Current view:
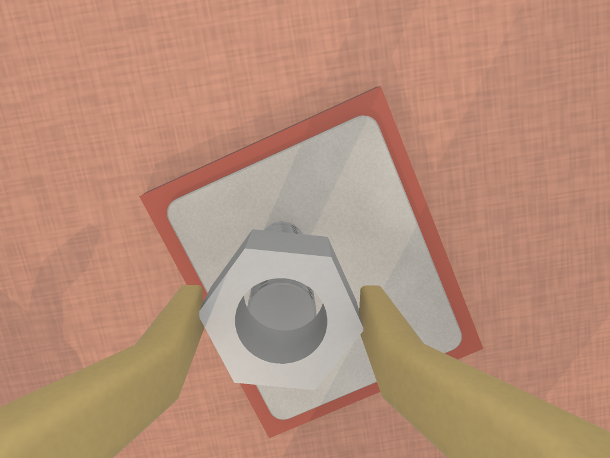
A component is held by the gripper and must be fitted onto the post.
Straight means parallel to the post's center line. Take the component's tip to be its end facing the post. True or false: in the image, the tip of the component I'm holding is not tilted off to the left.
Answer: True
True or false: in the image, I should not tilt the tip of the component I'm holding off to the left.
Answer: False
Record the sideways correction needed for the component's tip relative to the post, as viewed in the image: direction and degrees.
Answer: Left, 2°
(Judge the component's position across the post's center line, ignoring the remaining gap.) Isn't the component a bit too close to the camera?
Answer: Yes
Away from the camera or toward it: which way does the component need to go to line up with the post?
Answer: away
